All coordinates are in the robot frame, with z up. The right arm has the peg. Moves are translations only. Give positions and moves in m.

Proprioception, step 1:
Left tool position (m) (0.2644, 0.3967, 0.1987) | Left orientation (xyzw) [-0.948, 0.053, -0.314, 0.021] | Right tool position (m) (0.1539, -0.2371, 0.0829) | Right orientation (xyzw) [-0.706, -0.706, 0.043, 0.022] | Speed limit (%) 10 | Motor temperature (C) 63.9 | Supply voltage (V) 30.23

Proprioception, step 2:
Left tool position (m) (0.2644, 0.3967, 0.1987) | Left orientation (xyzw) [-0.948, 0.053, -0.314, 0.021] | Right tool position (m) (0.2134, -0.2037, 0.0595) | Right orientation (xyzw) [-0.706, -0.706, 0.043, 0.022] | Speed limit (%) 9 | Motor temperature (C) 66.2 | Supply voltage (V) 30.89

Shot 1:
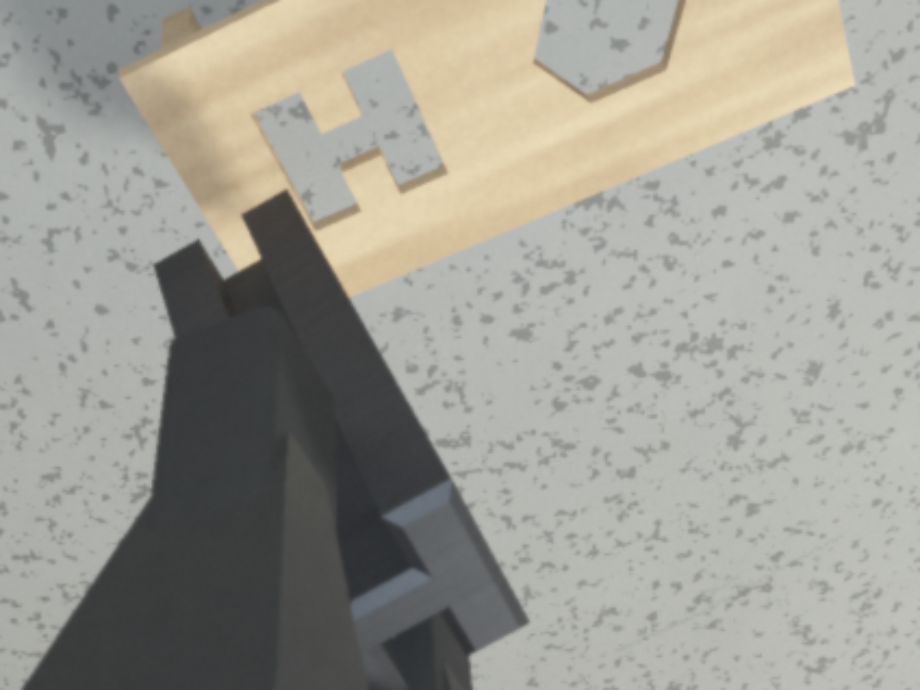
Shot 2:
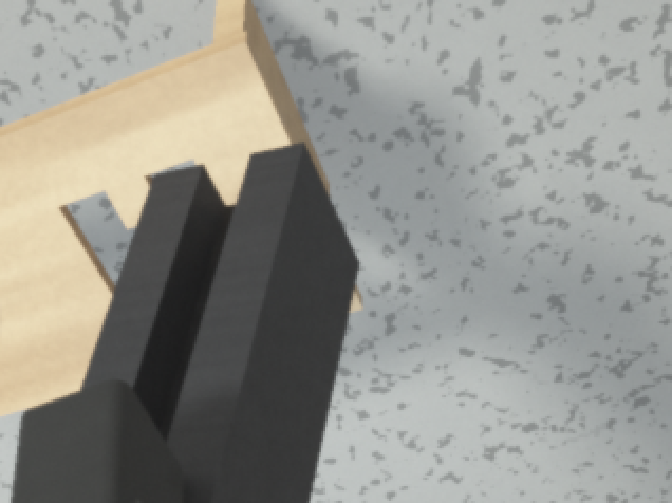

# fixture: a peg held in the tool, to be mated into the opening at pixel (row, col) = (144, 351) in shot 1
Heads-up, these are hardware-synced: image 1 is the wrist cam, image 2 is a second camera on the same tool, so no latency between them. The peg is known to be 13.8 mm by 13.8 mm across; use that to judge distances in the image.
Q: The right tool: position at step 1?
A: (0.1539, -0.2371, 0.0829)
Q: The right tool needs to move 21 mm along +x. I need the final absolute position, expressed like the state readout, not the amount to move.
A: (0.2344, -0.2037, 0.0595)
